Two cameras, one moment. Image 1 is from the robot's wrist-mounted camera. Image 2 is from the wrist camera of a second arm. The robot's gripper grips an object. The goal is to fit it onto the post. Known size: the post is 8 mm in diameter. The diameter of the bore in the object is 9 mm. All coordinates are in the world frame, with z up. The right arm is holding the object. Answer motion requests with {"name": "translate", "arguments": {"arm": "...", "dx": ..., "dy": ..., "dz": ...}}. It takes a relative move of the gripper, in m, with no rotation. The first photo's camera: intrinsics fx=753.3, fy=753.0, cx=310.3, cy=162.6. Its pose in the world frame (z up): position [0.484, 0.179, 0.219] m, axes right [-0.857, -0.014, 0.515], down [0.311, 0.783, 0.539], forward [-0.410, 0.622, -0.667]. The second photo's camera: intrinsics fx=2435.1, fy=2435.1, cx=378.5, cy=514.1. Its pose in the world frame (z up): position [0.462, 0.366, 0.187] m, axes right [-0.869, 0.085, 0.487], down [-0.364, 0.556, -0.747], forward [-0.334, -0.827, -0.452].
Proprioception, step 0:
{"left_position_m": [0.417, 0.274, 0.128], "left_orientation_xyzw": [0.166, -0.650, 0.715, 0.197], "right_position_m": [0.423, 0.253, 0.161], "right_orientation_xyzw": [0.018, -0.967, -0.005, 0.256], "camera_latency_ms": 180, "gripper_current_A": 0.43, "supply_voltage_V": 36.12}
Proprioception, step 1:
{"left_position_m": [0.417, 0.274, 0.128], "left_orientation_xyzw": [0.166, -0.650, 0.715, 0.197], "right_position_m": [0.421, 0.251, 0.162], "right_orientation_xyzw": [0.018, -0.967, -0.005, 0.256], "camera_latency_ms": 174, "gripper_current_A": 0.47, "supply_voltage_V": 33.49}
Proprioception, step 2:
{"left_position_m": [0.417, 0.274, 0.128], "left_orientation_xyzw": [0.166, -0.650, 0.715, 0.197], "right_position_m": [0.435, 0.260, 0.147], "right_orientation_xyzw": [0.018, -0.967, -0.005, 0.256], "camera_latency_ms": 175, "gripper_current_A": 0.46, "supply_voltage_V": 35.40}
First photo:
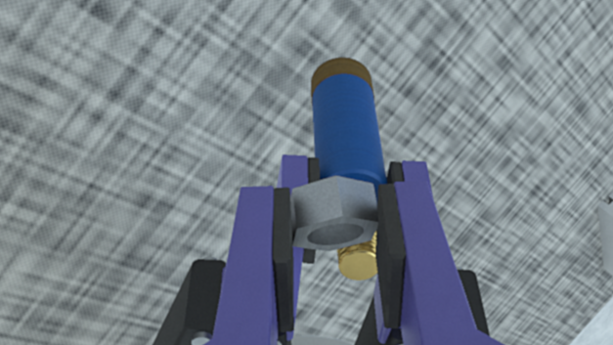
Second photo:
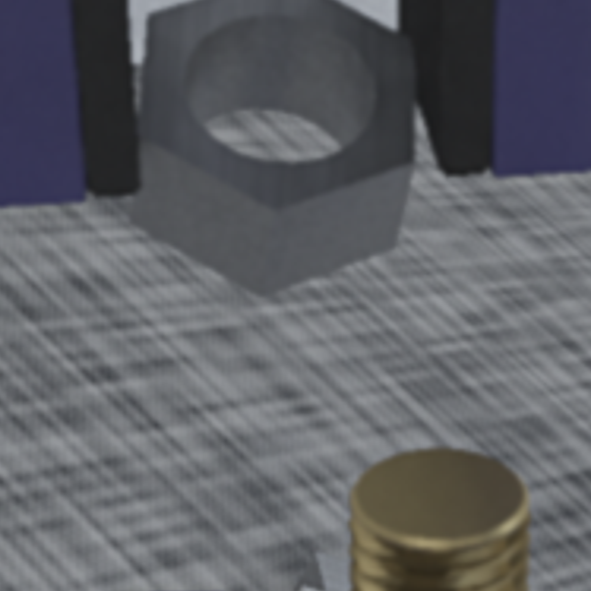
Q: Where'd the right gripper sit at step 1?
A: [0.421, 0.251, 0.162]
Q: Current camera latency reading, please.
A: 175 ms
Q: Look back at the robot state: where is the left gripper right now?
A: [0.417, 0.274, 0.128]
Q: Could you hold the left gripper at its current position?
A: {"name": "translate", "arguments": {"arm": "left", "dx": 0.000, "dy": 0.000, "dz": 0.000}}
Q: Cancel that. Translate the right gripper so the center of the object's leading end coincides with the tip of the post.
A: {"name": "translate", "arguments": {"arm": "right", "dx": -0.008, "dy": 0.021, "dz": -0.001}}
